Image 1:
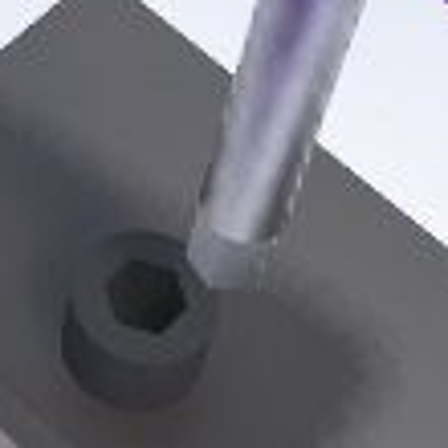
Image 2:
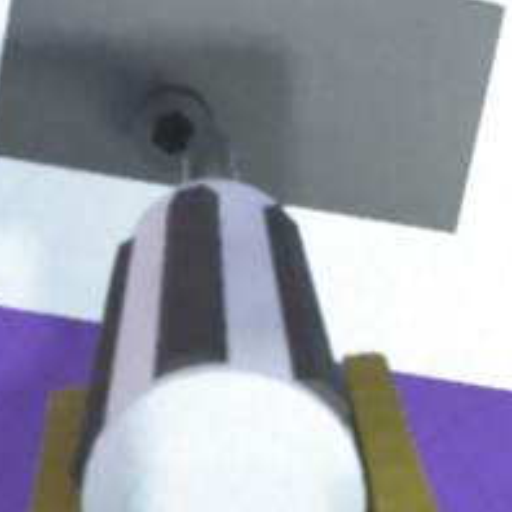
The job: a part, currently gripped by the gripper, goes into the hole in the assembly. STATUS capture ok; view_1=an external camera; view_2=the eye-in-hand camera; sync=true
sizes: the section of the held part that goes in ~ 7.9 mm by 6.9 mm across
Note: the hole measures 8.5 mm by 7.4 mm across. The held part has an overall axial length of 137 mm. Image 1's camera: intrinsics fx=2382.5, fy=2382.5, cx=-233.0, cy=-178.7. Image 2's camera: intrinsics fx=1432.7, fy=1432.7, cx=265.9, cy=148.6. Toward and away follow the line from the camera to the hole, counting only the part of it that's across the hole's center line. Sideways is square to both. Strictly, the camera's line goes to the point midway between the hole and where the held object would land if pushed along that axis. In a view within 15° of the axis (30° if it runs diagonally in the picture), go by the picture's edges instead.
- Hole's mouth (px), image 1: (145, 296)
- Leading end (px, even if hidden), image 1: (227, 257)
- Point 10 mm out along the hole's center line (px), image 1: (159, 246)
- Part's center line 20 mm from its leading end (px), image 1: (263, 145)
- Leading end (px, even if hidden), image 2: (209, 147)
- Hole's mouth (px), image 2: (173, 133)
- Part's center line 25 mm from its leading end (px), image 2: (210, 181)
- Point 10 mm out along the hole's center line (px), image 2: (172, 144)
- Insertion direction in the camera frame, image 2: [-0.05, -0.21, 0.98]
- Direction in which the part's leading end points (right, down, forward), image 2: [-0.05, -0.21, 0.98]
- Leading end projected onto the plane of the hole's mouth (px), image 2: (208, 131)
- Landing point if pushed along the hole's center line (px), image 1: (204, 329)
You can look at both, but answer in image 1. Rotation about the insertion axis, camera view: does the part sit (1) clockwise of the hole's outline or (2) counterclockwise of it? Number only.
2
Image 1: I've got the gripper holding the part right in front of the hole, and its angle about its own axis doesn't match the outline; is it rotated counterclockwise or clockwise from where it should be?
It's rotated 17° counterclockwise from where it should be.
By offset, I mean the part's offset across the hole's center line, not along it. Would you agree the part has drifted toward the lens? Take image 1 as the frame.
Yes
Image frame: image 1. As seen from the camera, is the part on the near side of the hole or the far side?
near
